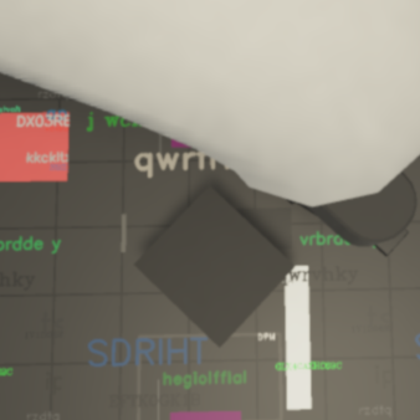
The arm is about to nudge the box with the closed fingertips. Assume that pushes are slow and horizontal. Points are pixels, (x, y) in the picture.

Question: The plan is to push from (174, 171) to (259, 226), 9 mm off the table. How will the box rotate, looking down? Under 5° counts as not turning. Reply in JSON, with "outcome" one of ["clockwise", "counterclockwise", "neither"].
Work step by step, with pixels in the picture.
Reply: In the picture, it goes mostly right.
The center of mass is at (218, 266).
The push's line passes above the center of mass.
Pushing right, above the center of mass, turns it clockwise.
Answer: {"outcome": "clockwise"}
